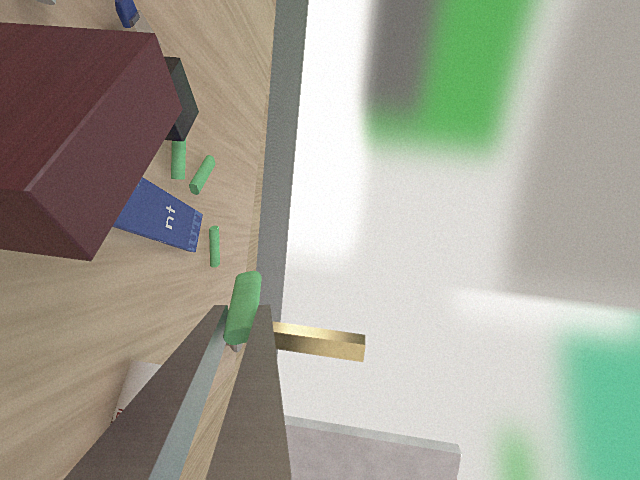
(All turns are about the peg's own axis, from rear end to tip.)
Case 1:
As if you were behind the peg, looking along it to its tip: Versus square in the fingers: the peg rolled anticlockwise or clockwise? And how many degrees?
Anticlockwise, 10.6°
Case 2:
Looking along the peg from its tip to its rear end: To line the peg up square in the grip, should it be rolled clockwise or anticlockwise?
Anticlockwise
